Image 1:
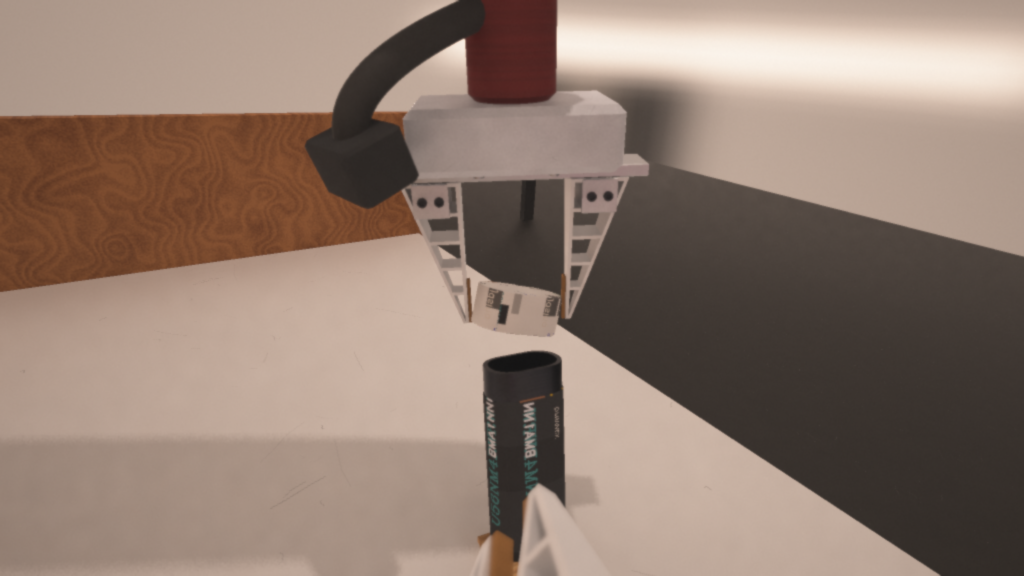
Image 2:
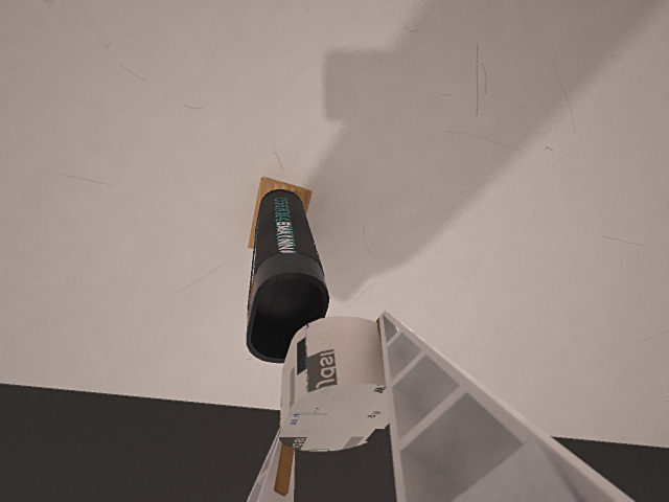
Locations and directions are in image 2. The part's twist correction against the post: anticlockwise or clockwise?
The twist correction is clockwise.

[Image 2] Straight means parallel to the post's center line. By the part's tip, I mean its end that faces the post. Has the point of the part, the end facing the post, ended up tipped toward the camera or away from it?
Toward the camera

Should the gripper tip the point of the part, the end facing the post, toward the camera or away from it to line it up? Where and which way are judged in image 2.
Away from it

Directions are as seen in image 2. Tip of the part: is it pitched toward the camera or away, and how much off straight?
Toward, 12.7°

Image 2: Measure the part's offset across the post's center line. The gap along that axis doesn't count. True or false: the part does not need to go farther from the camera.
True

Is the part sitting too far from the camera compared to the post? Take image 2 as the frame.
Yes

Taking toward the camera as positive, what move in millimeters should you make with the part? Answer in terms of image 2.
8.2 mm

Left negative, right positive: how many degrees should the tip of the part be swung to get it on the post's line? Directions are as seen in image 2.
-6.4°

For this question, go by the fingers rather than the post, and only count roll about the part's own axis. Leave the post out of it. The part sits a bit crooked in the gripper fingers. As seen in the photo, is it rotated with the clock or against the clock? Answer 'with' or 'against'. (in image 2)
against

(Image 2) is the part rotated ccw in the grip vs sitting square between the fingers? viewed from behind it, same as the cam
yes

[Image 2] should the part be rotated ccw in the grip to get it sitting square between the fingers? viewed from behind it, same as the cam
no

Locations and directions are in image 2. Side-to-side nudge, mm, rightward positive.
-14.0 mm
